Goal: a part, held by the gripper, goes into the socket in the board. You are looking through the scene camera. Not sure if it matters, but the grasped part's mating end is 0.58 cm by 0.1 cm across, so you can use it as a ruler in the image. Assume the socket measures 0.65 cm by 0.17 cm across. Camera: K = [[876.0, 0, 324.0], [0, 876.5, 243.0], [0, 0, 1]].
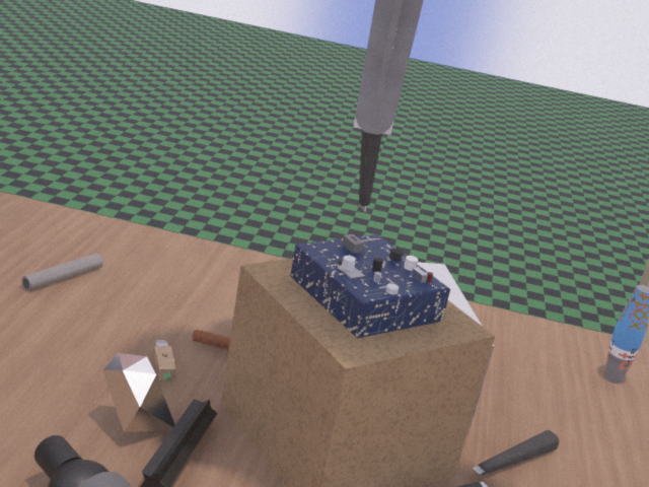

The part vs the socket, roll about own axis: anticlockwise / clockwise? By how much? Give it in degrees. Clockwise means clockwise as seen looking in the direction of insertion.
Hard to tell from this view: probably between 35° clockwise and 11° anticlockwise. I'd look again from closer, or from another side.
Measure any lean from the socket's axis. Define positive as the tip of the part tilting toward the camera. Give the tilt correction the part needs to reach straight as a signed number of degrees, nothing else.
18
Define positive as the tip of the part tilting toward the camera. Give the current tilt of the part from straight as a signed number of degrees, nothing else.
-18
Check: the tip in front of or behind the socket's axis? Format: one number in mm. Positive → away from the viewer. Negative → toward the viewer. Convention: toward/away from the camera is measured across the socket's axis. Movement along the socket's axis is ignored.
11.9
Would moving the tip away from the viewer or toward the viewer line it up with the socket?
Toward
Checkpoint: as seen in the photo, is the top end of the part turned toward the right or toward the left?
left
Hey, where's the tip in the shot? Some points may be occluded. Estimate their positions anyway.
[363, 209]
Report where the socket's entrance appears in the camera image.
[354, 238]
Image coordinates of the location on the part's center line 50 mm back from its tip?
[371, 137]
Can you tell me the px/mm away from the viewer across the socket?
0.7
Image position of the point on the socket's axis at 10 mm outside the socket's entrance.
[357, 222]
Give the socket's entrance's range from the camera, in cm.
49.3 cm
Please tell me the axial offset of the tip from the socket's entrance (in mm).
13.6 mm
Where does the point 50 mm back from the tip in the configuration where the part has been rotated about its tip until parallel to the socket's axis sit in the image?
[380, 125]
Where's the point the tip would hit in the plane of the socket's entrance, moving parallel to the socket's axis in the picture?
[359, 231]
